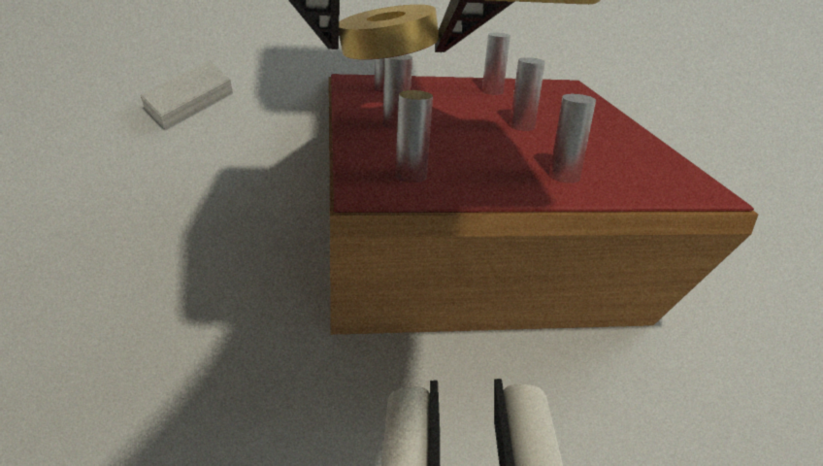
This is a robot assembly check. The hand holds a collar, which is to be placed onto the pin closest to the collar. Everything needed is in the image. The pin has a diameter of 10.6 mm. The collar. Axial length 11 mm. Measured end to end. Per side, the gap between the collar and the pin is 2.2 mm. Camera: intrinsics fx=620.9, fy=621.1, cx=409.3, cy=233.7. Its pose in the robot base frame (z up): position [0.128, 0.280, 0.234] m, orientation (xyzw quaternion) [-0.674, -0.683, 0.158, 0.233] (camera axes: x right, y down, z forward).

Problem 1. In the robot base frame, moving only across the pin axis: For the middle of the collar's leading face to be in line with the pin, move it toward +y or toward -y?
+y
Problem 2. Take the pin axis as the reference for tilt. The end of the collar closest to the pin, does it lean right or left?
It leans right.
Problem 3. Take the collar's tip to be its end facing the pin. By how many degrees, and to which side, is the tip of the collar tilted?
11° to the right
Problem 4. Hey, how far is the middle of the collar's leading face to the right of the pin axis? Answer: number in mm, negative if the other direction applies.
-3
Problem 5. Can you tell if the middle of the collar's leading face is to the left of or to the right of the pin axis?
Left
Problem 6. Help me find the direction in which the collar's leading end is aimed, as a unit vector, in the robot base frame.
[0.46, 0.23, -0.86]
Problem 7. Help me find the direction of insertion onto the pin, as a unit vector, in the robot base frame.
[0.50, 0.03, -0.87]
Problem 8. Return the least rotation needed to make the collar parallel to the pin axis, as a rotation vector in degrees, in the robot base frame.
[-10, -1, -6]
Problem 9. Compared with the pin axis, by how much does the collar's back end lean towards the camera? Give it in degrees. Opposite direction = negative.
+2
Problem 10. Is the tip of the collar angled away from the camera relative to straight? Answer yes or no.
yes
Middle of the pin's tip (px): x=398, y=56
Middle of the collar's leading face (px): x=390, y=45
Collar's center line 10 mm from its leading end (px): x=386, y=18
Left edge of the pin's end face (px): x=385, y=55
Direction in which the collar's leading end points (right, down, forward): [0.15, 0.86, 0.50]
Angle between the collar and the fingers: 58°
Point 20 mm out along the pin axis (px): x=401, y=2
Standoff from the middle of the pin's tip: 4 mm
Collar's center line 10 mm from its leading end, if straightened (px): x=391, y=18
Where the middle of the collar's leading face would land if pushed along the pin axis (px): x=390, y=55
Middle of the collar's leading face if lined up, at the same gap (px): x=399, y=46
